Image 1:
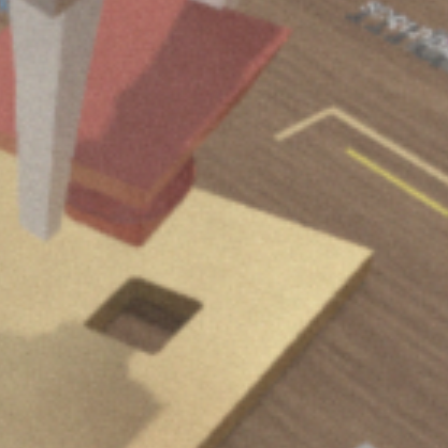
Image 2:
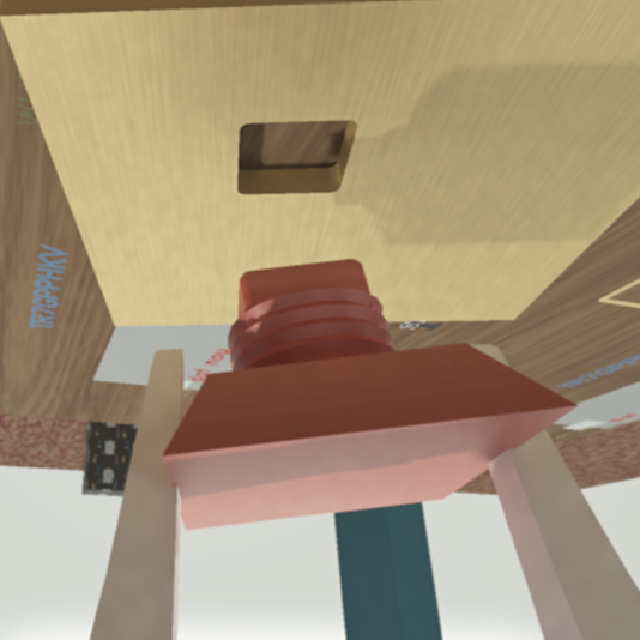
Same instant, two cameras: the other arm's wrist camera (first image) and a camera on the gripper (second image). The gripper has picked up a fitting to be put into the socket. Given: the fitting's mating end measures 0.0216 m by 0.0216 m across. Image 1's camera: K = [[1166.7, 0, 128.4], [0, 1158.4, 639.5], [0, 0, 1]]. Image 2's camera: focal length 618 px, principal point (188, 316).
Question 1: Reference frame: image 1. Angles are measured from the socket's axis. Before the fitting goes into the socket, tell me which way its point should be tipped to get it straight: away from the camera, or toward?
Toward
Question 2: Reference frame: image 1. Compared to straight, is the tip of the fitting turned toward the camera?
No
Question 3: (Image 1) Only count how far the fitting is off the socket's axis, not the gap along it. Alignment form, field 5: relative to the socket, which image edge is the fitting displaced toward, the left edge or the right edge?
Left edge
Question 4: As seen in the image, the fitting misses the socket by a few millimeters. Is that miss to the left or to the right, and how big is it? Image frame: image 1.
To the left, 1 mm
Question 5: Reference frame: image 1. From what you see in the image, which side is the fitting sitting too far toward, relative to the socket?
The left
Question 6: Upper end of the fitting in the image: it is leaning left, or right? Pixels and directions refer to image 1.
left
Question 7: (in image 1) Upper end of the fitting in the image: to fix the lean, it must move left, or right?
right
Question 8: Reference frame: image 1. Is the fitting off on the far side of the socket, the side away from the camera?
Yes
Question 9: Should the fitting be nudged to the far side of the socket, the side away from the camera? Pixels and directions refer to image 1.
No
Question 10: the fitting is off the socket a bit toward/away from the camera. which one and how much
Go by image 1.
away, 3 mm
